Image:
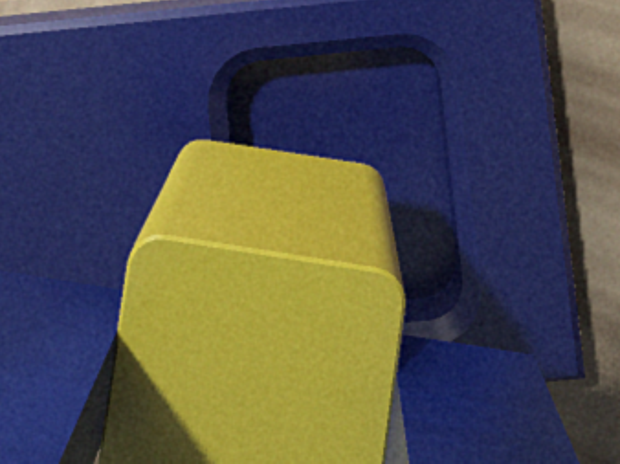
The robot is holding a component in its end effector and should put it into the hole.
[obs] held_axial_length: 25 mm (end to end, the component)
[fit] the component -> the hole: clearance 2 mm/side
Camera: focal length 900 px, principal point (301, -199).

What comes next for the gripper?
Roll the component 14 deg counterclockwise, as seen from its back end. Shift the component 8 mm right and 6 mm toward the camera. Then guide it straight in.
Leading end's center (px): (265, 286)
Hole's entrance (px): (343, 195)
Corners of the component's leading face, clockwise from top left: (181, 135), (387, 166), (351, 441), (141, 407)
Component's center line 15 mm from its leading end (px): (254, 364)
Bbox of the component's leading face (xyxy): [141, 135, 387, 441]
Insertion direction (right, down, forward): [0.03, 0.06, 1.00]
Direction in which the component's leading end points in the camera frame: [0.03, 0.06, 1.00]
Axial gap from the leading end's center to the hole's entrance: 11 mm
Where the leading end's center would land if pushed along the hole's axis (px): (271, 242)
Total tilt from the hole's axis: 0 deg
